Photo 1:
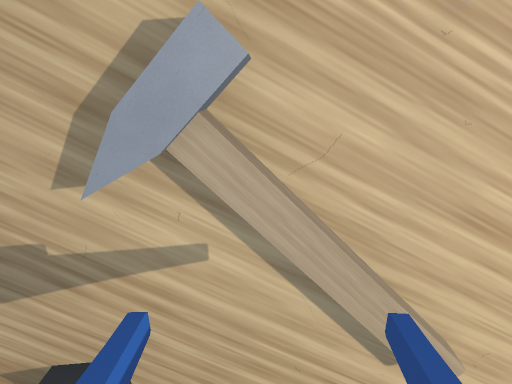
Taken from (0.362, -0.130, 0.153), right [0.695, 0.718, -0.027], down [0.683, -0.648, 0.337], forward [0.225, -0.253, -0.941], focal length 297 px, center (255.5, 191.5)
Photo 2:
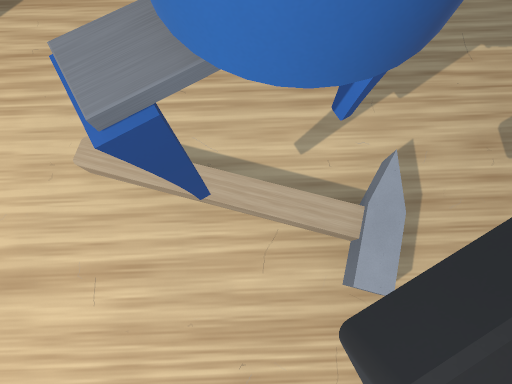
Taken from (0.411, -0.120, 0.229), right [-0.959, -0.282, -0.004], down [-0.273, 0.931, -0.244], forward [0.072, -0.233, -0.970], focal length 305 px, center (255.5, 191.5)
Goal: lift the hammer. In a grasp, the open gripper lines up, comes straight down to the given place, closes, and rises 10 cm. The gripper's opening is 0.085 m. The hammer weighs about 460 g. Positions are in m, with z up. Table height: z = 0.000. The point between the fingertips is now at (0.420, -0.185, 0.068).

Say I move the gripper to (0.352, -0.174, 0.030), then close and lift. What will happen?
The fingers miss it, and close on air.

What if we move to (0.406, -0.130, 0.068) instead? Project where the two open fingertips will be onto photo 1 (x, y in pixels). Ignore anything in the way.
(223, 198) and (508, 196)
